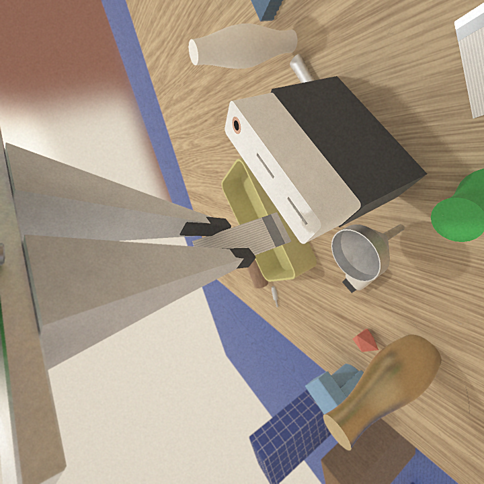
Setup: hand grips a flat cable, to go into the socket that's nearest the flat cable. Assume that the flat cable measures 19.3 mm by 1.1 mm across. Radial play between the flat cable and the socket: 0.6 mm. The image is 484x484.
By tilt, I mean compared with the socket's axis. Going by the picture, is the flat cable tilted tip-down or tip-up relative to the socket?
tip-down
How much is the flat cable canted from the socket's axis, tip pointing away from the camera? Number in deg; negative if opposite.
-8
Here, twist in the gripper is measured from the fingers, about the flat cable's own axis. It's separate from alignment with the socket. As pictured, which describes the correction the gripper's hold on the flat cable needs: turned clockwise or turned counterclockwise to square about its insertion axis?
It needs to be turned counterclockwise.
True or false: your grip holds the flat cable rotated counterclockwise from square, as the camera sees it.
False
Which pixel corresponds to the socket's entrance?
[296, 210]
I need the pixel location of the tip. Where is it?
[283, 226]
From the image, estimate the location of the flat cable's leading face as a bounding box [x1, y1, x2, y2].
[276, 212, 291, 241]
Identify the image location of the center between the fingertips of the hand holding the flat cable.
[236, 242]
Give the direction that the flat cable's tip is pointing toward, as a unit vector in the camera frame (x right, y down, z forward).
[0.91, -0.33, 0.25]
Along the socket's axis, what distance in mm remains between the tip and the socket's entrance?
13.7 mm
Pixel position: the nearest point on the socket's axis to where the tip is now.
[279, 218]
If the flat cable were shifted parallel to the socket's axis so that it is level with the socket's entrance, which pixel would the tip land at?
[301, 218]
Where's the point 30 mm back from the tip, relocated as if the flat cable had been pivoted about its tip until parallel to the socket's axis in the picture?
[240, 247]
